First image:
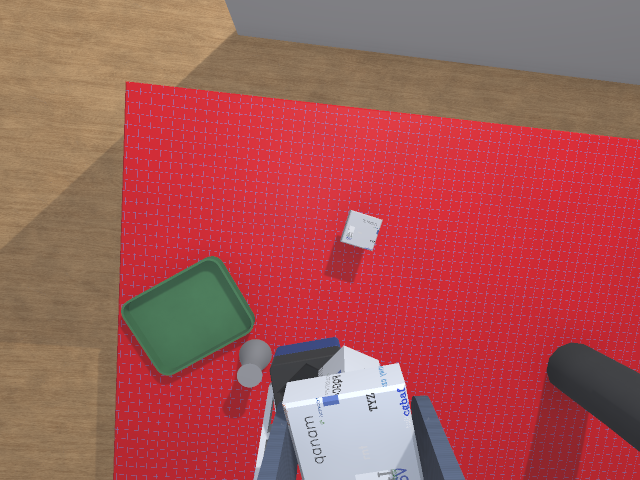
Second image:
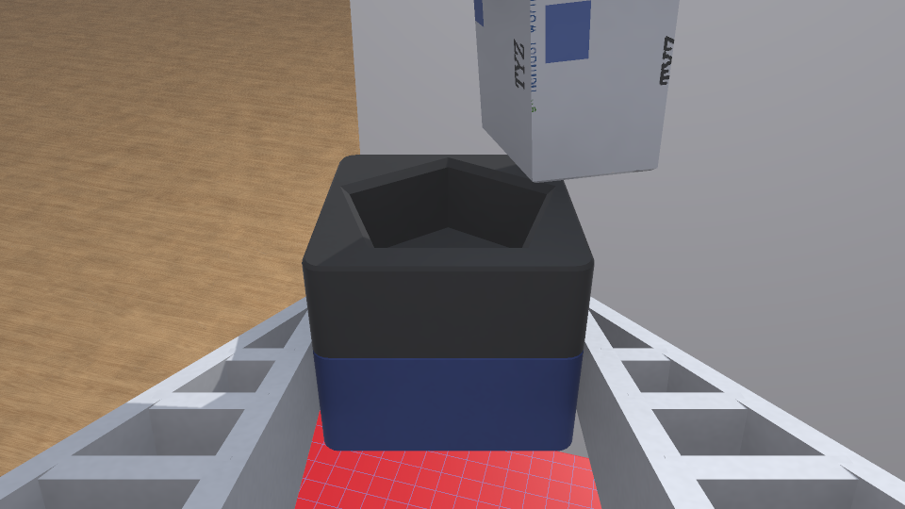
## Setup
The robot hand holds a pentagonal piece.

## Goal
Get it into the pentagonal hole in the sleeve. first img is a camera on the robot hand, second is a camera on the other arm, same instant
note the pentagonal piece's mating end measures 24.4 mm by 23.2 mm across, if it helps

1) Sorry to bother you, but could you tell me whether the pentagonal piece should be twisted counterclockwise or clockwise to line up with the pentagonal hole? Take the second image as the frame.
Clockwise

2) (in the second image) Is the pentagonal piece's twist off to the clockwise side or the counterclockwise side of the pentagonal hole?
counterclockwise

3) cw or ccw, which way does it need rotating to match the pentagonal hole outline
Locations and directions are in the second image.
cw

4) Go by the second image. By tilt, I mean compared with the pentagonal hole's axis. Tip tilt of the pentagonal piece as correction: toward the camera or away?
As correction, the tip should be tilted 11° toward the camera.

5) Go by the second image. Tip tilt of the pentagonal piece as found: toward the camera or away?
As found, the tip is tilted 11° away from the camera.

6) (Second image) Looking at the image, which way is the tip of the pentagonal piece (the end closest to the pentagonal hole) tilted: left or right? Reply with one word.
right

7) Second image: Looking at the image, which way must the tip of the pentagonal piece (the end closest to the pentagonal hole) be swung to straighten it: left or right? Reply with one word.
left

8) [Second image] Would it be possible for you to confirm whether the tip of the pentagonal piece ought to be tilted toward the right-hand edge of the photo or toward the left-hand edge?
It ought to be tilted toward the left-hand edge.

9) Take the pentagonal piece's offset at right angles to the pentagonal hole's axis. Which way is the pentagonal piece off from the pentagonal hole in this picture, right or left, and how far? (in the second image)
Right, 16.0 mm

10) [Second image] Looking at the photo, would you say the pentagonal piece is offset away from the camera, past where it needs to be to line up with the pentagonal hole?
Yes

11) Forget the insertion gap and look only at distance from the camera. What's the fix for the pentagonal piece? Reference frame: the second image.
Move it toward the camera.
